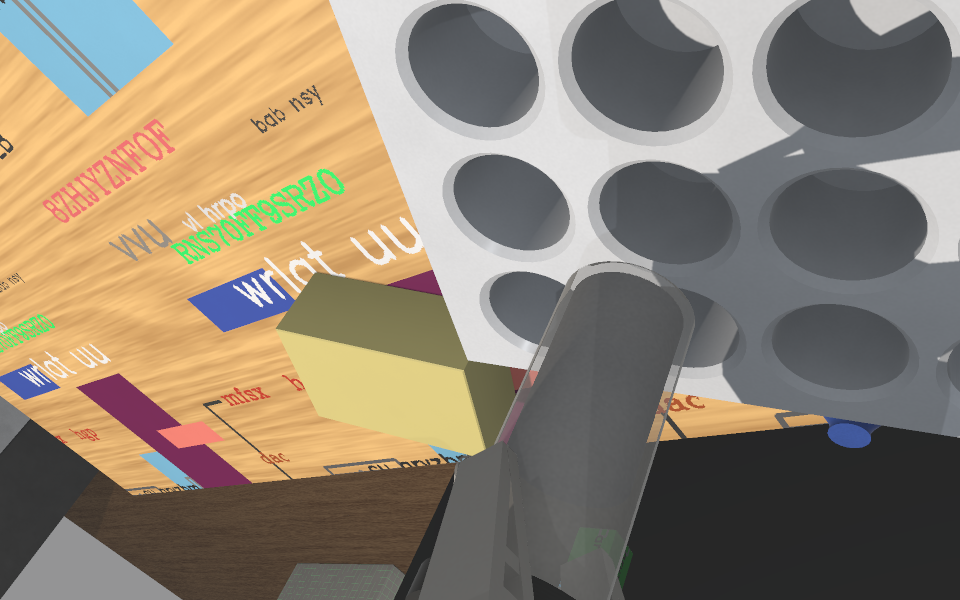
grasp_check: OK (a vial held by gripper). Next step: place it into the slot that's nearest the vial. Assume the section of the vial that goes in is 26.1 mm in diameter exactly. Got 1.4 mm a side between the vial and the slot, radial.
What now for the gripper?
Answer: It's lined up and straight, so slide it straight in.

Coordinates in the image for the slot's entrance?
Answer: x=661, y=221

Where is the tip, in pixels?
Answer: x=629, y=306

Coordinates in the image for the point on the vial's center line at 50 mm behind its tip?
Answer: x=545, y=528

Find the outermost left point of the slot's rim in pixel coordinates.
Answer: x=597, y=199

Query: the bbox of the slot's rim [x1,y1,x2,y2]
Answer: [596, 167, 730, 270]

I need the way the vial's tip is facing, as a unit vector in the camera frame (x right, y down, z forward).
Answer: [0.37, -0.71, 0.60]

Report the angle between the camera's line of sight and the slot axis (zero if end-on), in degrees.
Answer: 44.0 degrees

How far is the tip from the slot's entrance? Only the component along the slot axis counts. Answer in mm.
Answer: 25 mm

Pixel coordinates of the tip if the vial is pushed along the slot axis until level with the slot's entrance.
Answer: x=661, y=221

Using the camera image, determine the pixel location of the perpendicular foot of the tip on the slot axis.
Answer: x=629, y=306

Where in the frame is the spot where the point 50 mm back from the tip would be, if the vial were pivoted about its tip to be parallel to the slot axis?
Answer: x=545, y=528
